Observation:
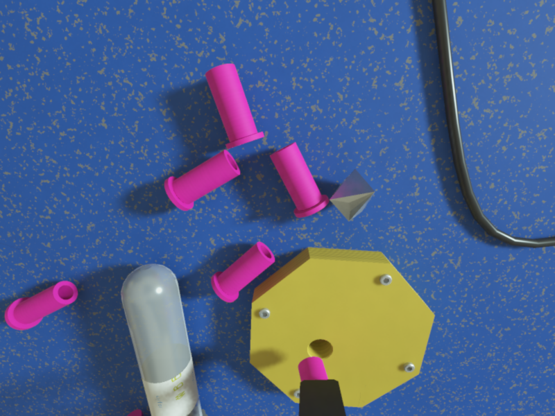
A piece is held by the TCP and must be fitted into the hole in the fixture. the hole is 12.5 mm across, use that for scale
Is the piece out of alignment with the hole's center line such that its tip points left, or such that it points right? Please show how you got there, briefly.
Tip at (310, 364)
10 mm back along its center line: (316, 386)
If it were straight, that would be at (312, 384)
The difference has a component of 3.3 px right
At about 2.29 px/mm, that's 3.3 / 2.29 = 1.4 mm
Its back end leans asin(1.4 / 10) = 8° that way, so its tip points left
So: Left
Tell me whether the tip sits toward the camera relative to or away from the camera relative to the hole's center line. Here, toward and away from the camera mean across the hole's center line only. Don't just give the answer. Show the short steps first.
Tip at (310, 364), hole at (320, 349)
Gap along the axis ≈ 10.6 mm
Pushed straight in, it lands at (308, 347)
Its miss has a component of 3.6 px toward the camera
Scale that way ≈ 1.57 px/mm
Offset = 3.6 / 1.57 = 2.3 mm
So: Toward
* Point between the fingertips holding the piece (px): (320, 397)
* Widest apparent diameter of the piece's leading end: 25 px
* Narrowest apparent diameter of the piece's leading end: 15 px
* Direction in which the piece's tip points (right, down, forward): [-0.15, -0.44, 0.88]
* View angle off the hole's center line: 45°
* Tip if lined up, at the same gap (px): (323, 367)
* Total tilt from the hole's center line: 14°
